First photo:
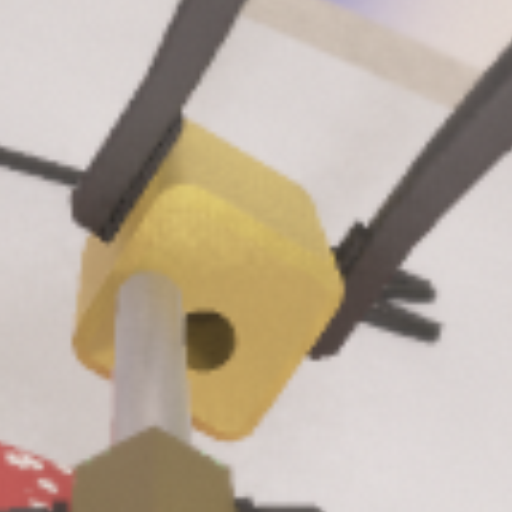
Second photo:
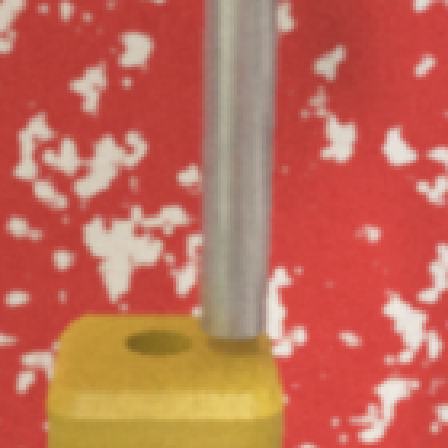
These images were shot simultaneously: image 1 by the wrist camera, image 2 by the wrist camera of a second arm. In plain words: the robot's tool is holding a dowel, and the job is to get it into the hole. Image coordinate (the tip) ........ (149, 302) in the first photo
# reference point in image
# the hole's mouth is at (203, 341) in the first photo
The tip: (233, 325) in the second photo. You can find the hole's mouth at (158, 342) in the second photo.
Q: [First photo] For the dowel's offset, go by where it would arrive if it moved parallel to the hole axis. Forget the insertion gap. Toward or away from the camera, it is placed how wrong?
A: Too much toward the camera
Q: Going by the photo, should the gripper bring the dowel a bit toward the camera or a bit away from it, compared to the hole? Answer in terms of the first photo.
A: A bit away from the camera, 5 mm.
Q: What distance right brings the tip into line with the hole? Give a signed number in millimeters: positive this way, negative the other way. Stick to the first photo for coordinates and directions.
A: +5
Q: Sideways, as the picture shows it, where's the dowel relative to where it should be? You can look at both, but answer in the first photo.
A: Too far left
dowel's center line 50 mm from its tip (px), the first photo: (151, 498)
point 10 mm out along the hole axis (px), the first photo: (206, 373)
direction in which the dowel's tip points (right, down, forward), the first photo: [-0.03, -0.32, 0.95]
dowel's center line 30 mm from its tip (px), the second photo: (241, 22)
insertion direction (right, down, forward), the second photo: [-0.01, 0.92, 0.40]
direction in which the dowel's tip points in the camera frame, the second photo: [-0.01, 0.92, 0.40]
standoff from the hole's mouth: 2 mm
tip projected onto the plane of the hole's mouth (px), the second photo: (232, 348)
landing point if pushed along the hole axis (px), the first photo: (149, 295)
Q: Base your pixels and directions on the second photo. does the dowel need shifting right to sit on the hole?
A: no
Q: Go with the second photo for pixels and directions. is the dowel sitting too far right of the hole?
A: yes
